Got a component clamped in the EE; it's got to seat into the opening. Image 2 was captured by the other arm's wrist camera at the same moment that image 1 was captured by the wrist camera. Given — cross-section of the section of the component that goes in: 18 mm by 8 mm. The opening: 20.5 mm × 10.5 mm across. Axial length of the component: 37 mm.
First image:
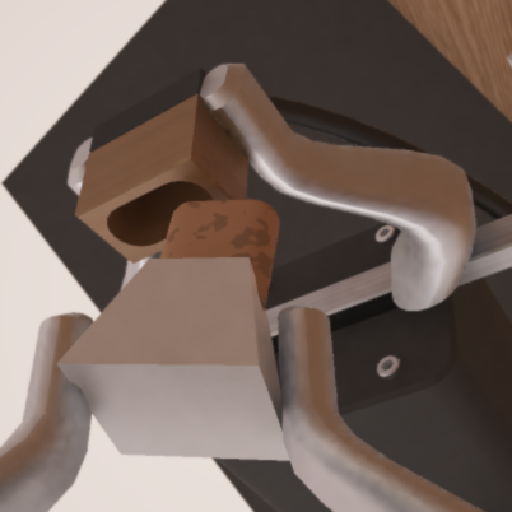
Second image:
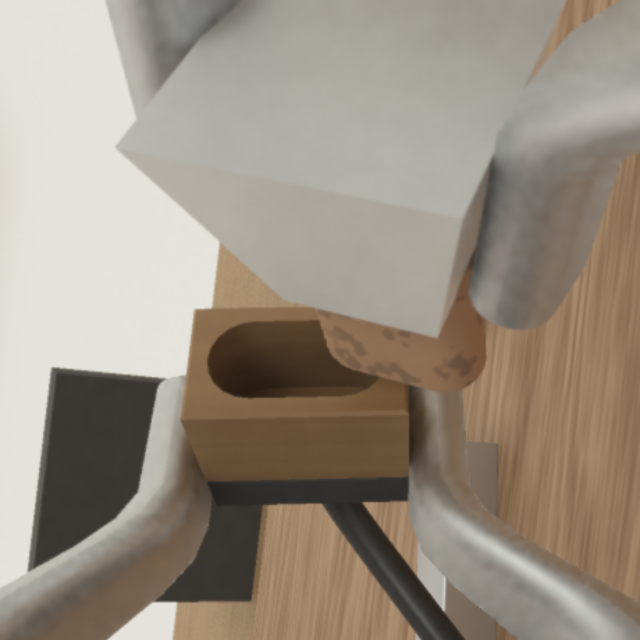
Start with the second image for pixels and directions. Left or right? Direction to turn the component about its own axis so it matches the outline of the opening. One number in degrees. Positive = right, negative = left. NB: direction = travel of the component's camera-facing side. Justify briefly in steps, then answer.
Across its tip, its midline runs from [336, 334] to [479, 371]
Matched to the opening, that would run from [329, 359] to [483, 345]
So it's rolled about 23° left
=> 23
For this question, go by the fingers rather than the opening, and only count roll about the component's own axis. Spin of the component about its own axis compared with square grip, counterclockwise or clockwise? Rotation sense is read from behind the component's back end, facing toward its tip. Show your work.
Across its tip, its midline runs from [336, 334] to [479, 371]
Square in the fingers, that would run from [342, 324] to [474, 382]
So it's rolled about 10° counterclockwise
=> Counterclockwise
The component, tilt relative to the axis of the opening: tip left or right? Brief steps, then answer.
Tip at [406, 352]
30 mm back along its center line: [365, 138]
If it were straight, that would be at [406, 145]
The difference has a component of 40.4 px left
At about 12.32 px/mm, that's 40.4 / 12.32 = 3.3 mm
Its back end leans asin(3.3 / 30) = 6° that way, so its tip points right
=> Right
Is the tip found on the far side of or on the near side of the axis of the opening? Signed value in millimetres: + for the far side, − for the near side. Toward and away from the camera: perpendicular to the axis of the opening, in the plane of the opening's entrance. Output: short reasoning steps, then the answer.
The second image: tip at [406, 352], opening at [297, 357]
The first image: tip at [226, 216], opening at [159, 215]
Let g be the gap along the axis, d the offset away from the second image's camera, and s the offset to the right in the second image
s ≈ 12.1 mm
In the second image it looks -1.5 mm out along the axis: 0.56 g + 0.82 d - 0.09 s = -1.5
In the first image it looks -1.4 mm out along the axis: 0.72 g - 0.45 d - 0.53 s = -1.4
Solving: g = 4.7 mm, d = -3.7 mm
=> -3.7
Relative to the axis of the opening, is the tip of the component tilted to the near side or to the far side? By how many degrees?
Near side, 3°
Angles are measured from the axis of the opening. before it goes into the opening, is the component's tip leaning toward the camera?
yes
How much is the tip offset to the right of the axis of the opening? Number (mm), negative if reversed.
12.1
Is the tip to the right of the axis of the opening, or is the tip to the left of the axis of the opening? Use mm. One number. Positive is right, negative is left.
12.1
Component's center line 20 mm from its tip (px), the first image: [204, 315]
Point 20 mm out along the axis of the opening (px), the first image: [147, 307]
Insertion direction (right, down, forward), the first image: [0.01, -0.79, 0.61]
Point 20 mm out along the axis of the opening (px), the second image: [276, 242]
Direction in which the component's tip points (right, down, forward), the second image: [0.11, 0.57, 0.82]
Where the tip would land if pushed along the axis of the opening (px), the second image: [406, 375]
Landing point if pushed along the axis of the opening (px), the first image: [227, 196]
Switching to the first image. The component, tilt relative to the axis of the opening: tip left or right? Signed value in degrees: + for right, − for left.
6
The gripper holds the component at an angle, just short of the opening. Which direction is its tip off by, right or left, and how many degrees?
Right, 6 degrees
